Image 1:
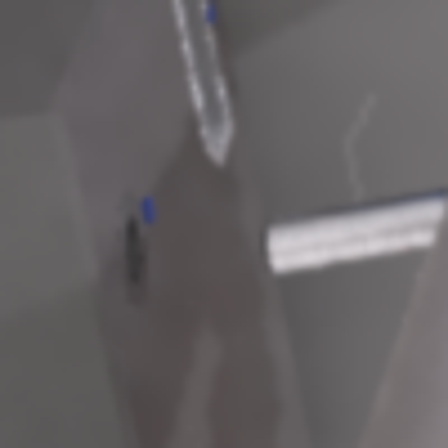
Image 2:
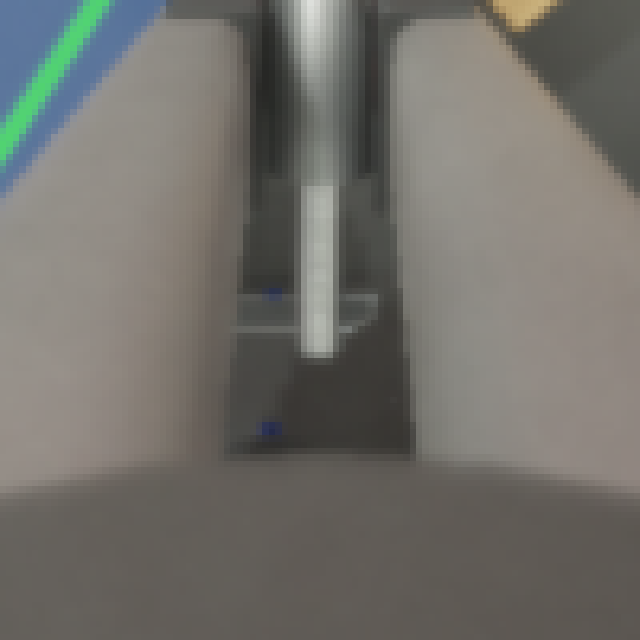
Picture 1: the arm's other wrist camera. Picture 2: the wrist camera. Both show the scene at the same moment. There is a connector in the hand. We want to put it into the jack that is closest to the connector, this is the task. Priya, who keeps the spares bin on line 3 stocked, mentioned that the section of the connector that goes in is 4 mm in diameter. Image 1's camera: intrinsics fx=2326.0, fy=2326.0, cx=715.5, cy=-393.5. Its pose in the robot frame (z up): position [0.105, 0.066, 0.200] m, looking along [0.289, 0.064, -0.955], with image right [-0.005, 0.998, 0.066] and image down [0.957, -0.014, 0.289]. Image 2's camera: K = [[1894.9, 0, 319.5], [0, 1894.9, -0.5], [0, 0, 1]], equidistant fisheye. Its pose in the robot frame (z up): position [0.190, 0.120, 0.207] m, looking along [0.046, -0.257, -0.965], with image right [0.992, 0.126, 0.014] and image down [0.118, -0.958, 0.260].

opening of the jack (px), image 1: (133, 249)
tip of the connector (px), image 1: (264, 248)
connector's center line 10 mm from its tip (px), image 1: (397, 224)
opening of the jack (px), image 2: (269, 456)
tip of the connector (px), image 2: (319, 353)
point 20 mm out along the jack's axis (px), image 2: (267, 259)
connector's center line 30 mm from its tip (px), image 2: (320, 42)
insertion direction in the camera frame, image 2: [0.00, 0.97, 0.26]
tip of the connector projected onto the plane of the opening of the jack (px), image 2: (319, 428)
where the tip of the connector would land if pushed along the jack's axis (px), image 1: (158, 263)

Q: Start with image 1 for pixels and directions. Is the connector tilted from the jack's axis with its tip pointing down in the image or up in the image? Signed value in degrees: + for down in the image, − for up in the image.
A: 2

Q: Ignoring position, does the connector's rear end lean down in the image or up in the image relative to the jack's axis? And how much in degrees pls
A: up, 2°

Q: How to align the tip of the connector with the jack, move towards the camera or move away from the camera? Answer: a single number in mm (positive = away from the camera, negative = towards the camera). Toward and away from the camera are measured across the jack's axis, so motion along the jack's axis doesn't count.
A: -7
